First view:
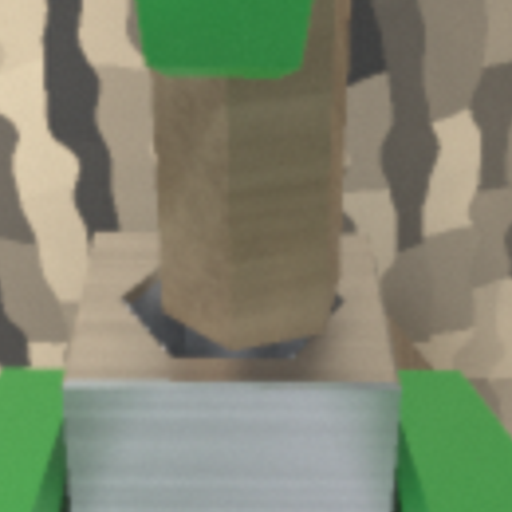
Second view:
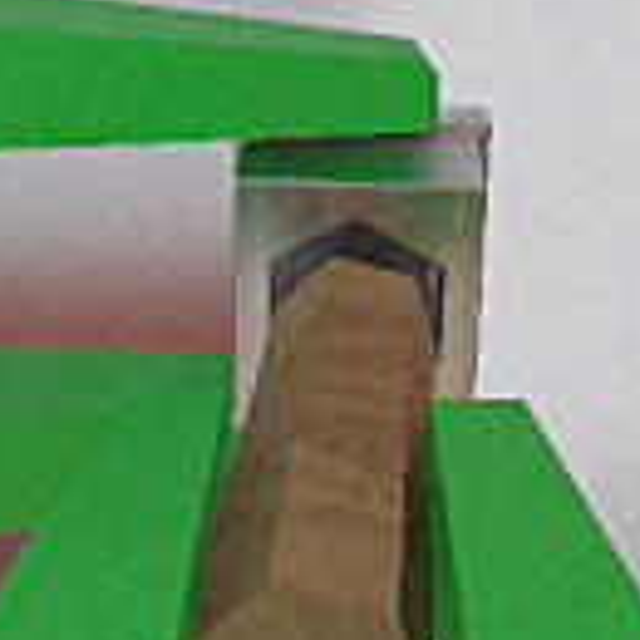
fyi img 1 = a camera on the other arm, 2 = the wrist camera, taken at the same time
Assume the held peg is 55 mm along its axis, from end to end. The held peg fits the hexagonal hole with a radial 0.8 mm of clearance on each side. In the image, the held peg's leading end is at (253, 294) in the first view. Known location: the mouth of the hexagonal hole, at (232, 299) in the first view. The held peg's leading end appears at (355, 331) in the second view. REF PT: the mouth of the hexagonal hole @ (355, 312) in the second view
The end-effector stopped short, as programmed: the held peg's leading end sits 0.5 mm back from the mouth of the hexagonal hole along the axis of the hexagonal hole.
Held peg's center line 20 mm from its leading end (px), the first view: (251, 87)
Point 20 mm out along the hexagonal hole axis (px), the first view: (233, 89)
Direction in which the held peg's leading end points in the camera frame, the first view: [0.01, 0.87, 0.49]
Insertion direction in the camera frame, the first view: [0.00, 0.89, 0.46]
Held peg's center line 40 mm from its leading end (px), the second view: (323, 556)
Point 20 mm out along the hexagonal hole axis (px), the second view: (350, 409)
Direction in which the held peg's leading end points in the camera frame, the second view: [0.10, -0.29, 0.95]
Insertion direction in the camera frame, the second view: [0.06, -0.31, 0.95]
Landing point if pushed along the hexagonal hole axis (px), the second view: (355, 329)
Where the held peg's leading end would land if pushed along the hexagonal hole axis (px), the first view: (252, 299)
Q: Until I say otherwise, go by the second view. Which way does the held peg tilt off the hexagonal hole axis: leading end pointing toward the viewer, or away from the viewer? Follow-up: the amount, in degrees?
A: Away, 1.0°
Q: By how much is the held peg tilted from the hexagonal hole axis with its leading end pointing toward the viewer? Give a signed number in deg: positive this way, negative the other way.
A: -1.0
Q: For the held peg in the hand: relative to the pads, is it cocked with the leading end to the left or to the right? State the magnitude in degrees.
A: Right, 3.7°
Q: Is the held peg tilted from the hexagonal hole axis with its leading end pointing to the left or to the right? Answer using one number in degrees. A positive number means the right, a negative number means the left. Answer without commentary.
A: +2.1
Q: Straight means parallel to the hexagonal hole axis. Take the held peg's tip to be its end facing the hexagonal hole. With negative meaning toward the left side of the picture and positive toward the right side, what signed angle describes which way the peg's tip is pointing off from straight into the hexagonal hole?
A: +2.1°
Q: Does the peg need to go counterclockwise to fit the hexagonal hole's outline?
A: No
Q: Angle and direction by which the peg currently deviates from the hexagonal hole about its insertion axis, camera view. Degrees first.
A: 16.8° counterclockwise
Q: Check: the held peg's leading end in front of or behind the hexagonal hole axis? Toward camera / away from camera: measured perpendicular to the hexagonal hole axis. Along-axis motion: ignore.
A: Behind
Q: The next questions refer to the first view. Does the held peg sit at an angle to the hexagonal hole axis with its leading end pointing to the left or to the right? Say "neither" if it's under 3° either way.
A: neither
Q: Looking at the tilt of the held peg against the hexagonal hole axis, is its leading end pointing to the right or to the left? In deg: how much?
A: Right, 1.1°
